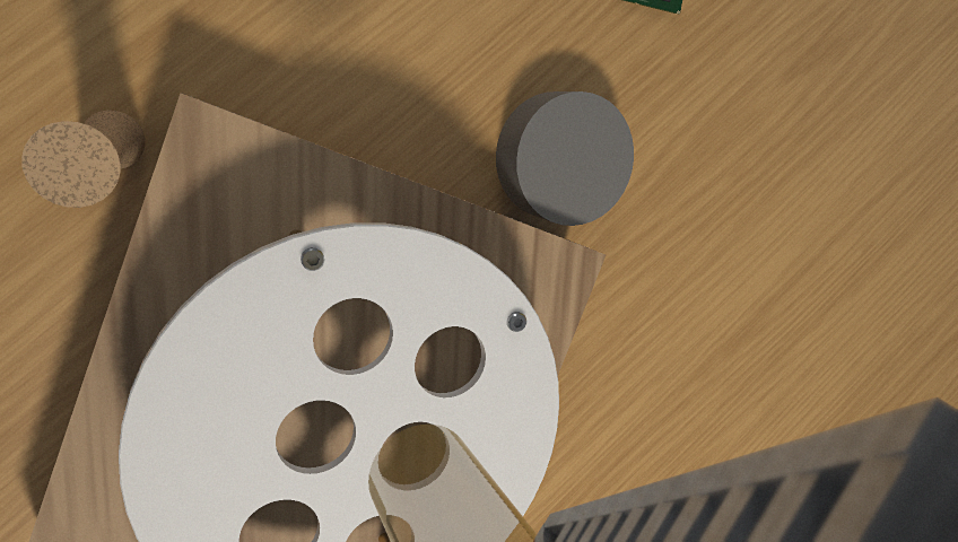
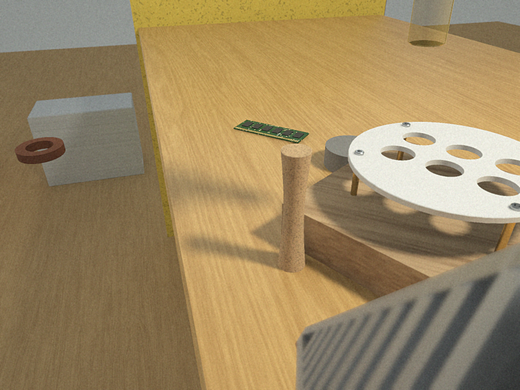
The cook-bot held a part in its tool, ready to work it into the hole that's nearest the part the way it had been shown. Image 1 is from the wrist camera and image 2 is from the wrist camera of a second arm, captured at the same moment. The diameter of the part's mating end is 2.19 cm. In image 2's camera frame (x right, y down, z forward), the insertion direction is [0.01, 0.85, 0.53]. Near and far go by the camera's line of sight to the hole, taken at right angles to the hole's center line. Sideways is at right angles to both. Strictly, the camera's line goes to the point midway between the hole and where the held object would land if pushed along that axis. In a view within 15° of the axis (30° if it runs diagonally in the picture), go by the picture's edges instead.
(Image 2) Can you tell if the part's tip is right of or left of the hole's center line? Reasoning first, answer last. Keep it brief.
Leading end at [426, 43], hole at [397, 152]
Gap along the axis ≈ 75.8 mm
Pushed straight in, it lands at [403, 155]
Its miss has a component of 6.2 px right
Scale that way ≈ 1.47 px/mm
Offset = 6.2 / 1.47 = 4.2 mm
=> Right
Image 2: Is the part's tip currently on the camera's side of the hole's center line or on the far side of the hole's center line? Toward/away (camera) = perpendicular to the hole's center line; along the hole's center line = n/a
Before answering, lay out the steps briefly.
Image 2: leading end at [426, 43], hole at [397, 152]
Image 1: leading end at [419, 471], hole at [353, 336]
Let g be the gap along the axis, d the offset away from image 2's camera, and s the offset to the right in image 2
s ≈ 4.2 mm
In image 2 it looks 67.9 mm out along the axis: 0.91 g + 0.42 d = 67.9
In image 1 it looks -4.0 mm across the axis (right is positive): 0.88 d - 0.47 s = -4.0
Solving: g = 75.7 mm, d = -2.3 mm
=> Camera's side
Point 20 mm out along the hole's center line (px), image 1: [368, 359]
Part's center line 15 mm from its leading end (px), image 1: [441, 508]
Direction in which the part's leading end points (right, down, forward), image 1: [-0.36, -0.20, 0.91]
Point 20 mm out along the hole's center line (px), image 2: [402, 126]
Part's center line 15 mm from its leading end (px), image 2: [430, 16]
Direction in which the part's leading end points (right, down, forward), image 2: [0.03, 0.85, 0.53]
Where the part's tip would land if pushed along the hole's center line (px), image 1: [347, 350]
